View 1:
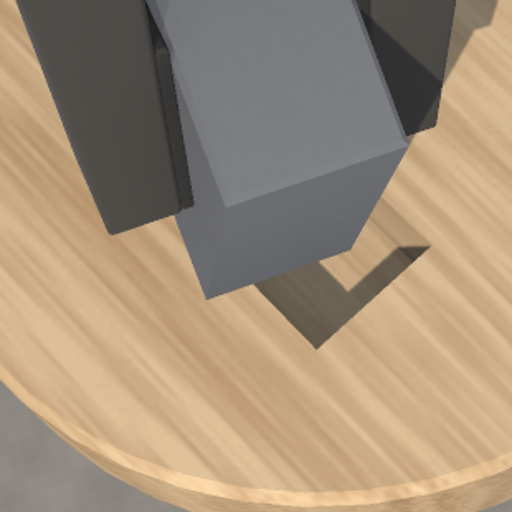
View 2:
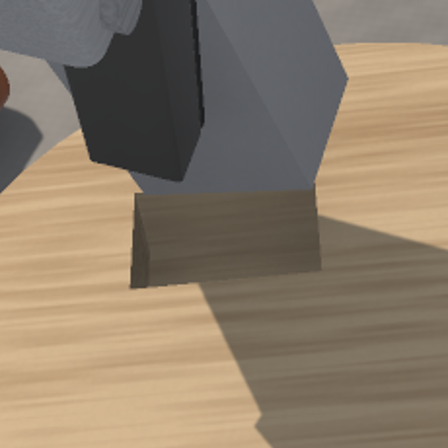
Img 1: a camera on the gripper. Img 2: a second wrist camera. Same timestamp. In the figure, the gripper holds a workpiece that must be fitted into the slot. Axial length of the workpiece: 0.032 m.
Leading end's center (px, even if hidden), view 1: (239, 174)
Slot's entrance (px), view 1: (303, 226)
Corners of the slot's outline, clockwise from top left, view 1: (179, 208), (291, 107), (431, 245), (316, 350)
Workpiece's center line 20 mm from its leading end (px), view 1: (256, 98)
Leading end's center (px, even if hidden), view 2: (246, 140)
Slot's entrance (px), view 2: (224, 230)
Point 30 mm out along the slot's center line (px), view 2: (184, 10)
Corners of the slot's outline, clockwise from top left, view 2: (134, 193), (314, 174), (322, 270), (129, 289)
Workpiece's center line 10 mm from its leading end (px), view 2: (209, 78)
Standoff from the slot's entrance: 10.5 mm
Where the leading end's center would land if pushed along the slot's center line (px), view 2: (257, 209)
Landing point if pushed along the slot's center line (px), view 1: (257, 221)
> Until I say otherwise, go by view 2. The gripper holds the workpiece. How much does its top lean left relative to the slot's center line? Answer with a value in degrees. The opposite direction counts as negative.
17
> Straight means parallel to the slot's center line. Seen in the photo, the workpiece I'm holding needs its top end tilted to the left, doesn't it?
No
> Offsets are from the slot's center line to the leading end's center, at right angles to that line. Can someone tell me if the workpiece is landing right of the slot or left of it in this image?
It's landing right of it.
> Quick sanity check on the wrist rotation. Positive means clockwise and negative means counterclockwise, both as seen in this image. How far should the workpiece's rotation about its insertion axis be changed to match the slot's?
-21°
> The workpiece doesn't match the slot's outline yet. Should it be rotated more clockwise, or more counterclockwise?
It should be rotated more counterclockwise.
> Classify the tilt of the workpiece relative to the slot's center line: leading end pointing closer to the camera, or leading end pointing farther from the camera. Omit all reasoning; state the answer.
Farther
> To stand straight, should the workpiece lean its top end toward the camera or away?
away
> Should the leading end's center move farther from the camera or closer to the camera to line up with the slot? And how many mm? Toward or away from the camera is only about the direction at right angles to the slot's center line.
2.8 mm closer
